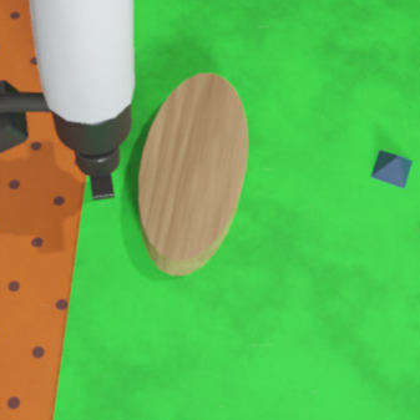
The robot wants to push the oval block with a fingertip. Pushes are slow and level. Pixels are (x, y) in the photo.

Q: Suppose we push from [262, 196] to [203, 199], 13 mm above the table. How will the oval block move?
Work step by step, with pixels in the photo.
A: In the photo, it goes mostly left.
The center of mass is at [193, 170].
The push's line passes below the center of mass.
Pushing left, below the center of mass, turns it clockwise.
Answer: It slides, and turns clockwise by about 20° (seen from above).
